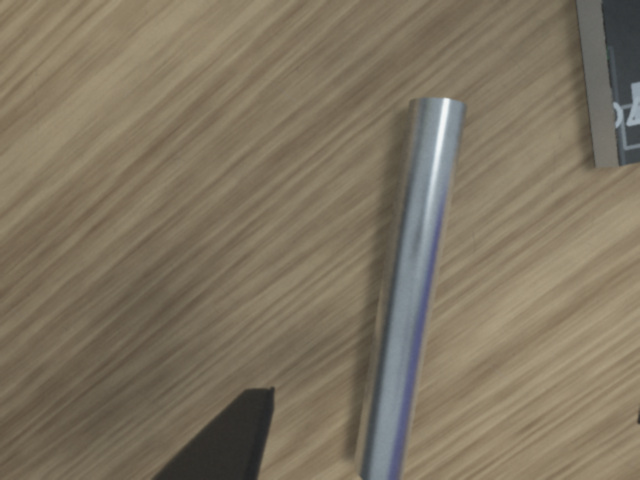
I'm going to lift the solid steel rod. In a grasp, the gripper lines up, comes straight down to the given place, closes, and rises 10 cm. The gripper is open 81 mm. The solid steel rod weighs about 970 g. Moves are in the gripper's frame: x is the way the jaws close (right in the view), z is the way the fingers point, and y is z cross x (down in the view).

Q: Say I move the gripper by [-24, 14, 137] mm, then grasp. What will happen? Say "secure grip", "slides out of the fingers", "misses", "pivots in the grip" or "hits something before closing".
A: hits something before closing
